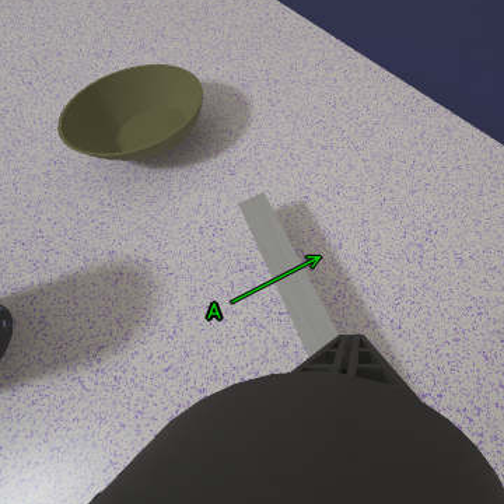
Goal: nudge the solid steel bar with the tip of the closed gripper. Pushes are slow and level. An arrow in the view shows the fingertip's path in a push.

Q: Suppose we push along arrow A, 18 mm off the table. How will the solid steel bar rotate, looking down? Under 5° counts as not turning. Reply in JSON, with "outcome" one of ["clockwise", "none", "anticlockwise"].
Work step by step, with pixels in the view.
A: The push goes from (232, 302) to (319, 257).
In the view, it goes mostly right.
The center of mass is at (301, 298).
The push's line passes above the center of mass.
Pushing right, above the center of mass, turns it clockwise.
Answer: {"outcome": "clockwise"}
